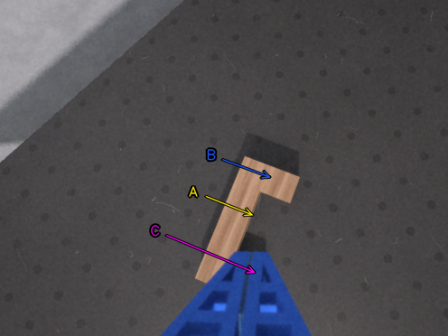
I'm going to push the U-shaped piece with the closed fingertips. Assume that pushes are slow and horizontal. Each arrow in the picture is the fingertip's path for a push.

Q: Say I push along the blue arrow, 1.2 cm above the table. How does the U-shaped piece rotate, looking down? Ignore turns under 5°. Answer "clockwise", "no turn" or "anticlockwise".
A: clockwise
